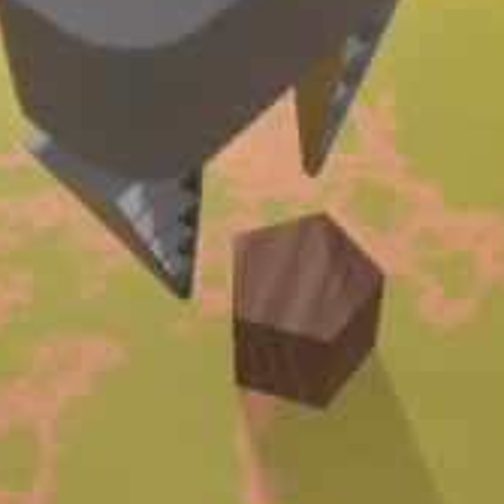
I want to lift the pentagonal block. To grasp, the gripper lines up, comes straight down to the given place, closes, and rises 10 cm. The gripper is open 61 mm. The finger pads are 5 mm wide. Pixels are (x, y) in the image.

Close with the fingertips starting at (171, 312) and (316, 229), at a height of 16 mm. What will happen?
It slips out as the fingers close.
